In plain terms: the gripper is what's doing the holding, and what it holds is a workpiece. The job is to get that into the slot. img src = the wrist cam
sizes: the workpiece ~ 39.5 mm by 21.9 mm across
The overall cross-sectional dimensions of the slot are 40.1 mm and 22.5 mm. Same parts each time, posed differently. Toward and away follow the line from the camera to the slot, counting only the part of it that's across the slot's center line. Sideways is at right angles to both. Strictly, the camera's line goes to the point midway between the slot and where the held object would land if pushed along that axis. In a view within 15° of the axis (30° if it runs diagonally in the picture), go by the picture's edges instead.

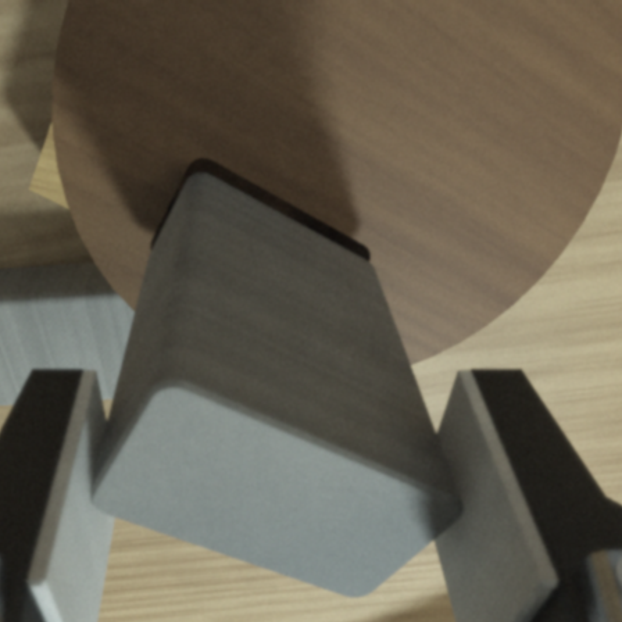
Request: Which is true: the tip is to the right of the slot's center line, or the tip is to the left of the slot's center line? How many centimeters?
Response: 0.0 cm

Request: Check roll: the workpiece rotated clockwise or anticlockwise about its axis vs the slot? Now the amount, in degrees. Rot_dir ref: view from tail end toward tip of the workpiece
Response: 0 deg

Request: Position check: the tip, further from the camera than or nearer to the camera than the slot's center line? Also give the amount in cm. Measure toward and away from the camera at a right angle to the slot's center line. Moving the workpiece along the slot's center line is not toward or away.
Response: 0.0 cm
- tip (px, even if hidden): (262, 267)
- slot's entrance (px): (261, 253)
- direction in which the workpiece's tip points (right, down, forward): [0.00, -0.63, 0.78]

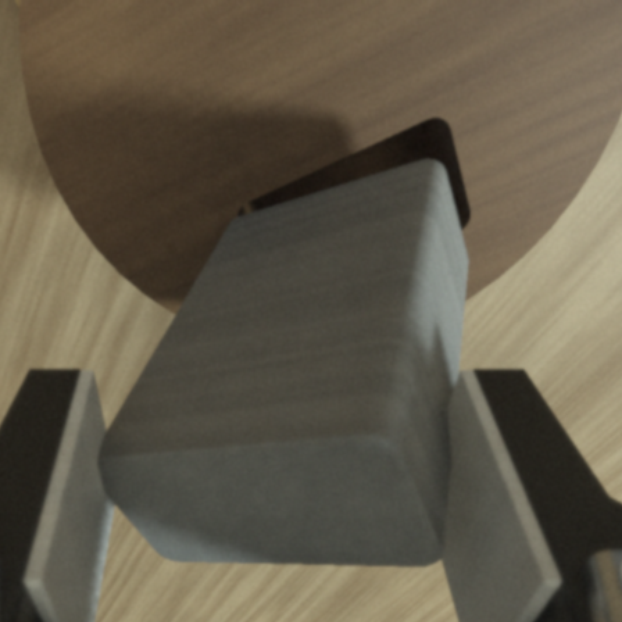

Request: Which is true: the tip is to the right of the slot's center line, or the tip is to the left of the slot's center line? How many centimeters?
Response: left, 0.3 cm

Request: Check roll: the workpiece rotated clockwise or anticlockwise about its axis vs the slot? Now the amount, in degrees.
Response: 0 deg

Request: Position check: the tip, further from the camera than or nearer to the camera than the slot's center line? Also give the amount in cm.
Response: further, 0.1 cm
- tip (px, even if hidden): (343, 244)
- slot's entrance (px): (353, 218)
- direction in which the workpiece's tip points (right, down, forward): [0.30, -0.69, 0.66]

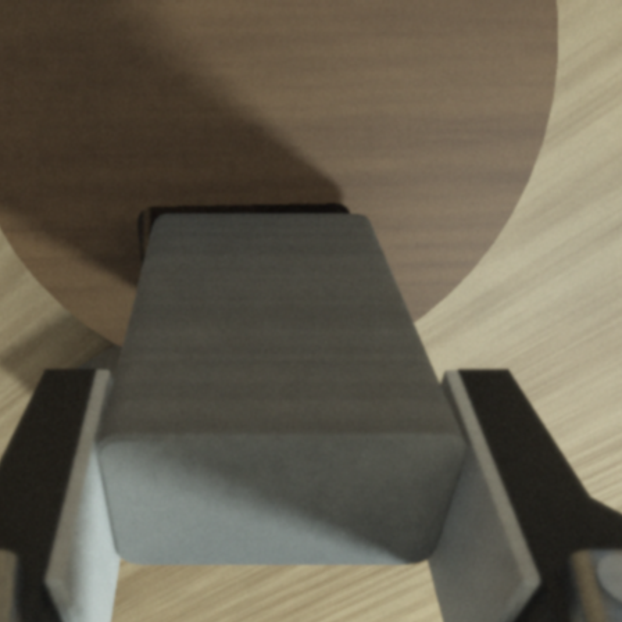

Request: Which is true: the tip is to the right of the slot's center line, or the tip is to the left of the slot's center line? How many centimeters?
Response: right, 0.3 cm

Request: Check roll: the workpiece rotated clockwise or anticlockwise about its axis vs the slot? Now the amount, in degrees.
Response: 0 deg
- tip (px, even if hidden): (261, 268)
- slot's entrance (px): (244, 261)
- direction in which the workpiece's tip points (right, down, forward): [0.00, -0.63, 0.78]

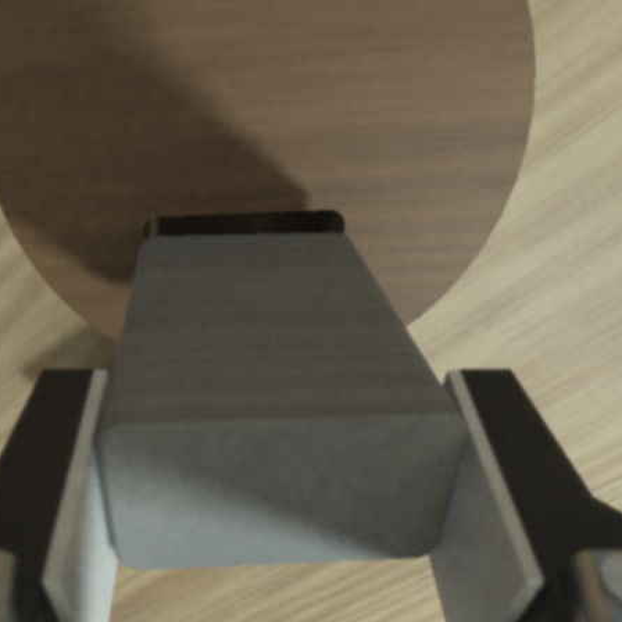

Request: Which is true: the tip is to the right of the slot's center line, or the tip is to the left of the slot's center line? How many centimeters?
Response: 0.0 cm

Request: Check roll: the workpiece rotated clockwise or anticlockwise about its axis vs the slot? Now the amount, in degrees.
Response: clockwise, 2 deg

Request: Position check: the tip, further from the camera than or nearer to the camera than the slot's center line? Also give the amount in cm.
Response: 0.0 cm
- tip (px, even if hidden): (246, 289)
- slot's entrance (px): (244, 266)
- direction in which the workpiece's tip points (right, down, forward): [-0.05, -0.55, 0.83]

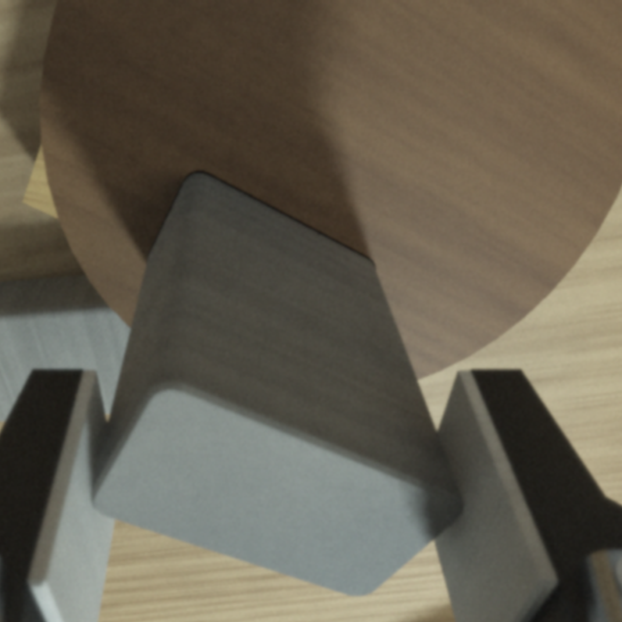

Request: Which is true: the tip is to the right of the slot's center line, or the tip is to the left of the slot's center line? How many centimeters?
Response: 0.0 cm

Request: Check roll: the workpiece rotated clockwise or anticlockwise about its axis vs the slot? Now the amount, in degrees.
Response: 0 deg

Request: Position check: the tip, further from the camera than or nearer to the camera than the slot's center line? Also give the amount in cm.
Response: 0.0 cm
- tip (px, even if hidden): (261, 267)
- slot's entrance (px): (261, 267)
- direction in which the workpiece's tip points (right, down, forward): [0.00, -0.63, 0.78]

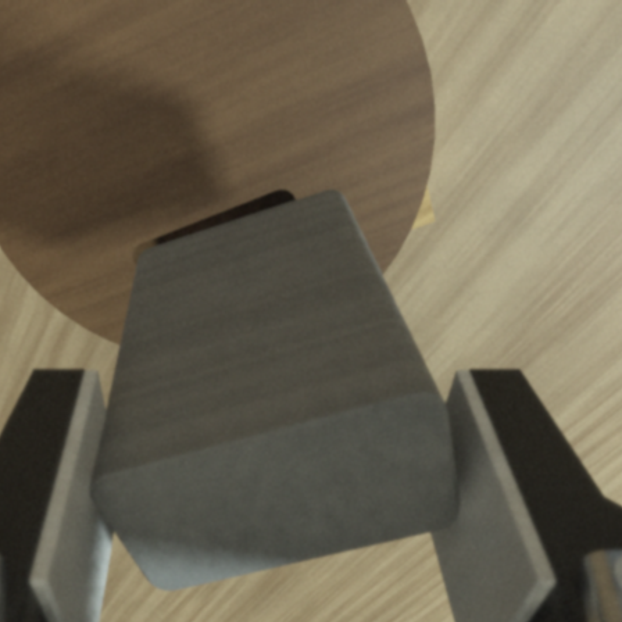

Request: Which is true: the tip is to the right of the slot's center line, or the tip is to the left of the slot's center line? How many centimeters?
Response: right, 0.6 cm

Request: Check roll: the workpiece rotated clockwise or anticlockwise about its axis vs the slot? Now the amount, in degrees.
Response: clockwise, 4 deg

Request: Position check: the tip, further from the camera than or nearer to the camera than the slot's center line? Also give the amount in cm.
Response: nearer, 1.1 cm
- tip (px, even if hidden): (252, 271)
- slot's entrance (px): (225, 260)
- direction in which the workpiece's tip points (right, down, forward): [-0.03, -0.61, 0.79]

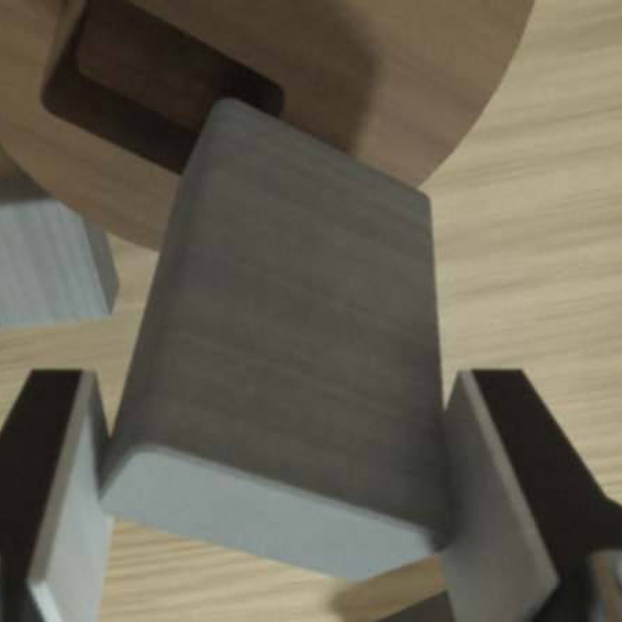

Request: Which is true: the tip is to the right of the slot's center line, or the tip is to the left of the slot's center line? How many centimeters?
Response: right, 2.4 cm

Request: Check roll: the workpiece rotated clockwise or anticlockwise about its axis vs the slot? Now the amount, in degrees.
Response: anticlockwise, 1 deg

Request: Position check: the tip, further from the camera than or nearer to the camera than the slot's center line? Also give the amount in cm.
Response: further, 1.1 cm
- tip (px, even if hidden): (301, 196)
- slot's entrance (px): (162, 98)
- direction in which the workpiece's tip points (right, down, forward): [0.13, -0.84, 0.53]

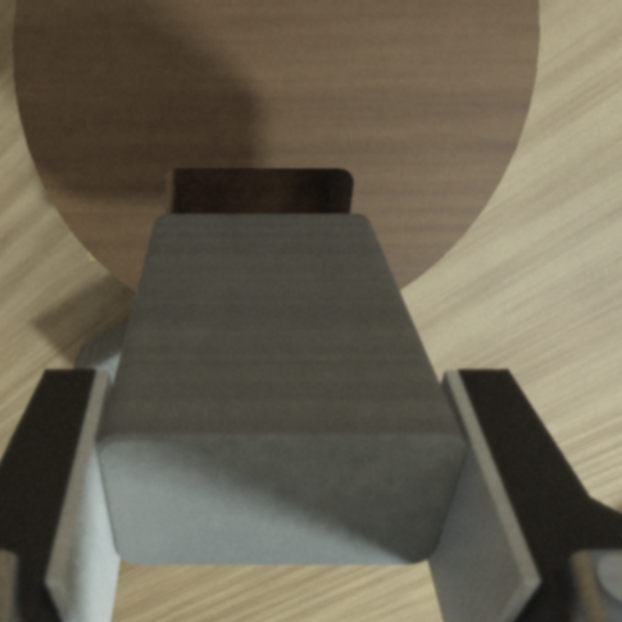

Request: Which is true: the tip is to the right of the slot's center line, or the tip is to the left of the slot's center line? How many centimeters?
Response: 0.0 cm

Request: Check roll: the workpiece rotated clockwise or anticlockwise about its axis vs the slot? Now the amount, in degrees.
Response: 0 deg

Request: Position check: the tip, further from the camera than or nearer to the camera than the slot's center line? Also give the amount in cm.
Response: 0.0 cm
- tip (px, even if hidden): (261, 268)
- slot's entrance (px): (257, 220)
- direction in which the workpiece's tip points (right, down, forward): [0.00, -0.63, 0.78]
